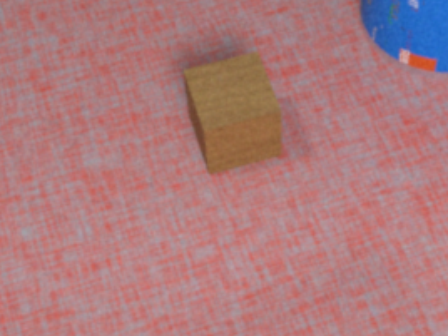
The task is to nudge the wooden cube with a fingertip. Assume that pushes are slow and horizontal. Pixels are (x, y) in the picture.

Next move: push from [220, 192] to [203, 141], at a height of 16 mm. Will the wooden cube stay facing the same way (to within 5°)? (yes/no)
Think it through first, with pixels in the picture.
In the picture, it goes mostly up.
The center of mass is at [233, 113].
The push's line passes left of the center of mass.
Pushing up, left of the center of mass, turns it clockwise.
Answer: no
